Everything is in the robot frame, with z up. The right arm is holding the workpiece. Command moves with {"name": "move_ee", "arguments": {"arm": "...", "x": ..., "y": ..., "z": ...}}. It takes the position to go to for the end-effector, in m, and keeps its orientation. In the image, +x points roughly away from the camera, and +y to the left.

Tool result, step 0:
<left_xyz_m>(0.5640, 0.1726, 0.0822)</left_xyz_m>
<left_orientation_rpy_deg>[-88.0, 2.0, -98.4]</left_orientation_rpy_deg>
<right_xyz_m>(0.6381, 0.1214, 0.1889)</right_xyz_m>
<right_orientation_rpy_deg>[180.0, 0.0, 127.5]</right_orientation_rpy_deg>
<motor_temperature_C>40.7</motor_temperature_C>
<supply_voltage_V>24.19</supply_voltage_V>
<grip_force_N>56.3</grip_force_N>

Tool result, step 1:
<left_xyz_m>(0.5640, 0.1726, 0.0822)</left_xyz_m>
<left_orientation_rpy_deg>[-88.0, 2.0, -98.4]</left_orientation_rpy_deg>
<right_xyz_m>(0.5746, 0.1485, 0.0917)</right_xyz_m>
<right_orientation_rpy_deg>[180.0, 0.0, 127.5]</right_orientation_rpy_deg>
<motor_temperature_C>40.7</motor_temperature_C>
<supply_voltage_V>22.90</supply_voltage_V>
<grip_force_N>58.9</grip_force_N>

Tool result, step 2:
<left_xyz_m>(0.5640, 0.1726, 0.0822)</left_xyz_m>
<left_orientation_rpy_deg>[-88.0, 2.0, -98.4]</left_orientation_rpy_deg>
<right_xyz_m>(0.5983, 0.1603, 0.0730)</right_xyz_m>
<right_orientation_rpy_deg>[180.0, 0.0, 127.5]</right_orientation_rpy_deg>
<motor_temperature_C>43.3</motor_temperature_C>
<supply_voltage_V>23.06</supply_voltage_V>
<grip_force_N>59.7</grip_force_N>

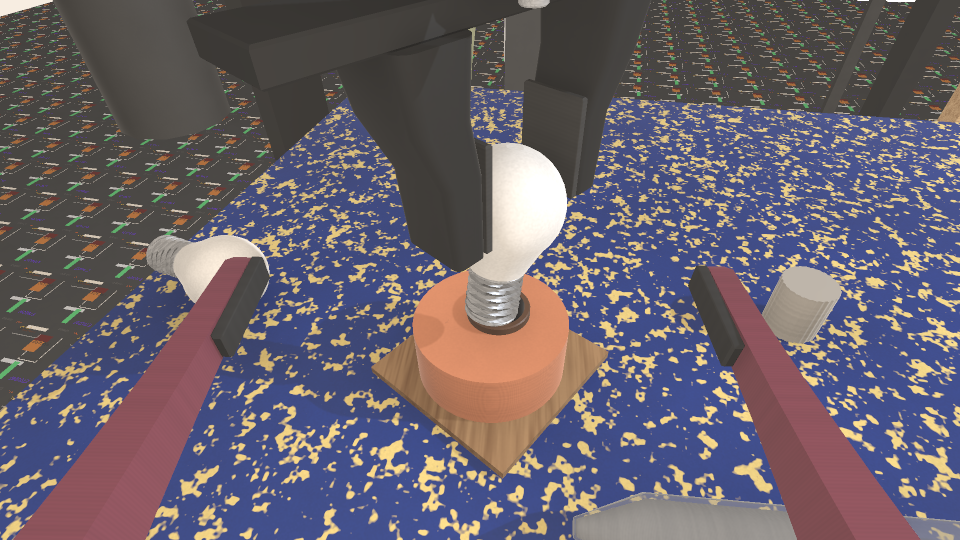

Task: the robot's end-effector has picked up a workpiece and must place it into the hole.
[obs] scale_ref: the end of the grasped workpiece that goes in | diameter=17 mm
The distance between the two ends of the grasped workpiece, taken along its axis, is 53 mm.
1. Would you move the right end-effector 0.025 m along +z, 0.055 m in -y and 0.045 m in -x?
{"name": "move_ee", "arguments": {"arm": "right", "x": 0.5533, "y": 0.1053, "z": 0.0980}}
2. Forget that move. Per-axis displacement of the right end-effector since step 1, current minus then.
(0.0237, 0.0118, -0.0187)
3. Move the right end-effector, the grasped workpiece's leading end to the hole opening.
{"name": "move_ee", "arguments": {"arm": "right", "x": 0.6104, "y": 0.1558, "z": 0.0626}}
